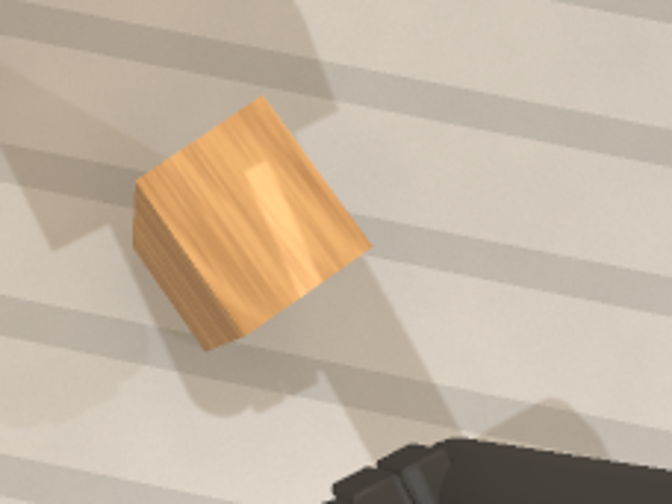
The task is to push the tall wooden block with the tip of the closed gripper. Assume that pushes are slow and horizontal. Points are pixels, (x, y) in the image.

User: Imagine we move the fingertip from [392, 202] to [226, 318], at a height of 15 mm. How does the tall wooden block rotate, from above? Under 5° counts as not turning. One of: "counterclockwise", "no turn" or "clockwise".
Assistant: clockwise
